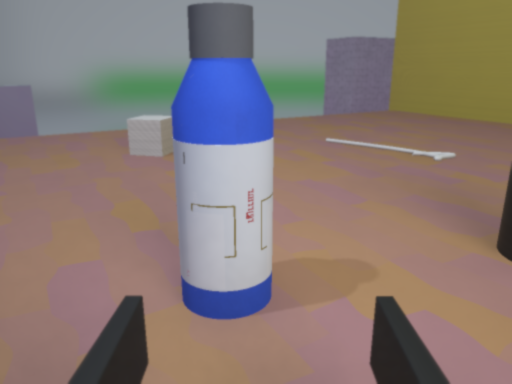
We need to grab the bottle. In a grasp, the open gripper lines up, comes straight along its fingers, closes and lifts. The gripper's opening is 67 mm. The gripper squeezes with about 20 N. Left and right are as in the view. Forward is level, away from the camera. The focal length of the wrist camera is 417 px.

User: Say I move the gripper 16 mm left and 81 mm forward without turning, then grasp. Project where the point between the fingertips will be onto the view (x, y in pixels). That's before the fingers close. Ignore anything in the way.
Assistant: [225, 228]

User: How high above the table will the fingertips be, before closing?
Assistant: 39 mm

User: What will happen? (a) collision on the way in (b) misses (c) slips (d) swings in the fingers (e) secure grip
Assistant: e
